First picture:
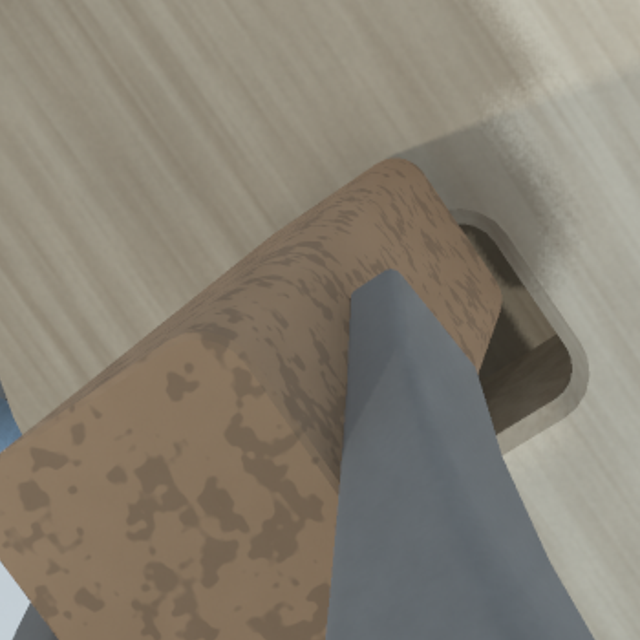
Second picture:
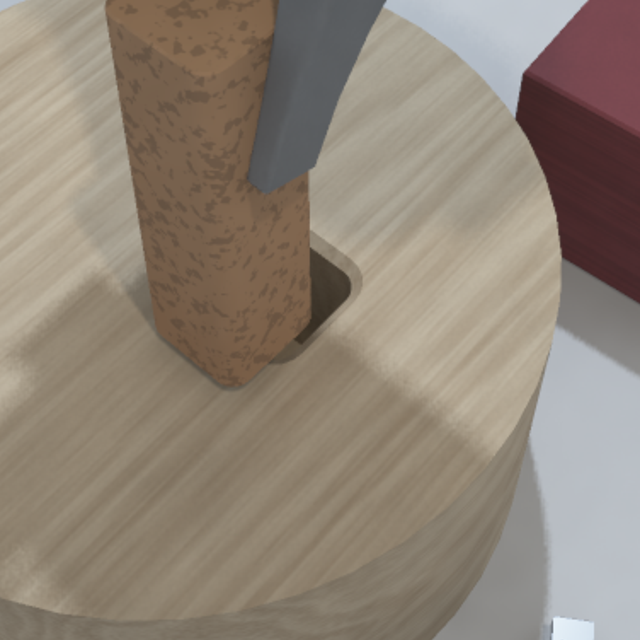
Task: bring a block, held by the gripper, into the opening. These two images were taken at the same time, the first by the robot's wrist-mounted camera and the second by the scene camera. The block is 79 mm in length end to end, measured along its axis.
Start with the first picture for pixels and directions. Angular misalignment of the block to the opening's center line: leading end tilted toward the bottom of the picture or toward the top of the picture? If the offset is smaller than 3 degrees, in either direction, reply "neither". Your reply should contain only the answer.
neither

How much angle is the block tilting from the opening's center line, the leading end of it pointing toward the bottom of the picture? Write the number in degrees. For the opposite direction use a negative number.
0

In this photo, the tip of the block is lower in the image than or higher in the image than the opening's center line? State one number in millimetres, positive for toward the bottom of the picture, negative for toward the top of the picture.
-8

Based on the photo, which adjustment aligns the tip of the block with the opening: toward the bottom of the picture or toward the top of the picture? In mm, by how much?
down, 8 mm

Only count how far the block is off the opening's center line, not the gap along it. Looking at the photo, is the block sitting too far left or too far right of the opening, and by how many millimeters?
Too far left, 7 mm

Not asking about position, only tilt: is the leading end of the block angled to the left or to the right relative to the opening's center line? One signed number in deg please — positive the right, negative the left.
-2
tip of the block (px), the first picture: (380, 279)
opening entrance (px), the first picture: (442, 352)
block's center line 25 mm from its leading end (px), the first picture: (338, 334)
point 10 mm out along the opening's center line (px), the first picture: (428, 376)
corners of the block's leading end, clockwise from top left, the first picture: (247, 251), (404, 144), (515, 308), (356, 408)
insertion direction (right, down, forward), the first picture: [0.21, -0.25, 0.94]
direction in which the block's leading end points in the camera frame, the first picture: [0.17, -0.26, 0.95]
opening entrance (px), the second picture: (272, 284)
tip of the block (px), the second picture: (233, 320)
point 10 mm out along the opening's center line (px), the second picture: (271, 253)
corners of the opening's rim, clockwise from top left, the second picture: (182, 289), (269, 211), (361, 279), (276, 363)
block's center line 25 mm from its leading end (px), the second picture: (226, 235)
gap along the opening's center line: 2 mm
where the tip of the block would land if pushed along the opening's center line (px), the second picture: (233, 325)
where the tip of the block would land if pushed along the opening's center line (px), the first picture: (383, 276)

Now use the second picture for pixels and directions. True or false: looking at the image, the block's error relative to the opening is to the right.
False

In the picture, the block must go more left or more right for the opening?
More right
